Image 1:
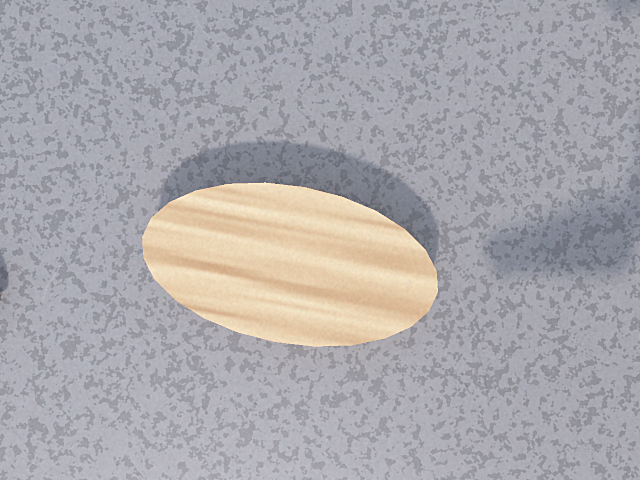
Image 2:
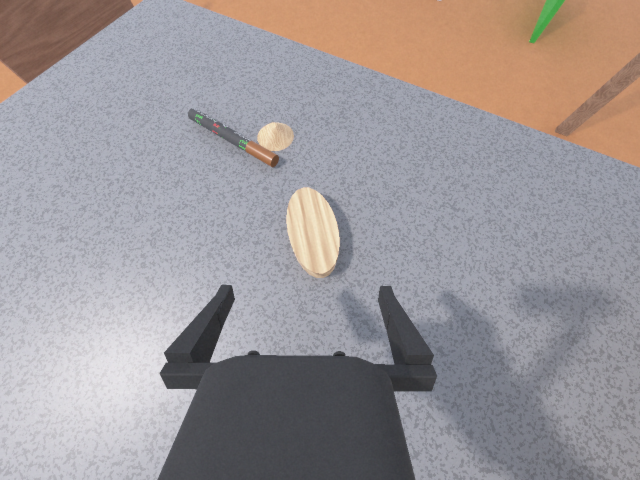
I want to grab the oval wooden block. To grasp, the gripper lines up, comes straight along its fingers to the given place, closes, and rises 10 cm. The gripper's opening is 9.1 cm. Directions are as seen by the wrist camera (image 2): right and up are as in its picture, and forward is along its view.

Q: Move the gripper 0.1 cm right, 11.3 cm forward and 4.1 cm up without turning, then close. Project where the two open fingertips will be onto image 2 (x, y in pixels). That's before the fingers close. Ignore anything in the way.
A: (270, 232) and (354, 233)

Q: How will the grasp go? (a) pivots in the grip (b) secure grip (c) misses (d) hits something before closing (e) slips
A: b

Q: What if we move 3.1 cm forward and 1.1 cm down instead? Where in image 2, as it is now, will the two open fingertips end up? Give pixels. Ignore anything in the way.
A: (247, 298) and (369, 299)

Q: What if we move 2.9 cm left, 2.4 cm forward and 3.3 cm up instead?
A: (204, 240) and (330, 240)

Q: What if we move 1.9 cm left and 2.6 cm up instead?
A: (202, 251) and (347, 252)

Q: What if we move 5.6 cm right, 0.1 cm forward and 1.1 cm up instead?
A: (322, 274) and (466, 275)

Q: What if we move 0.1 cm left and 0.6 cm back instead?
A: (229, 294) and (379, 295)

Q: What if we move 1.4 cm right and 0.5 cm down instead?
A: (255, 300) and (400, 301)

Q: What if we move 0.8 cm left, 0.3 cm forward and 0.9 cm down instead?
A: (222, 305) and (364, 306)

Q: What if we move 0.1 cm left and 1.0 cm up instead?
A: (232, 275) and (377, 276)
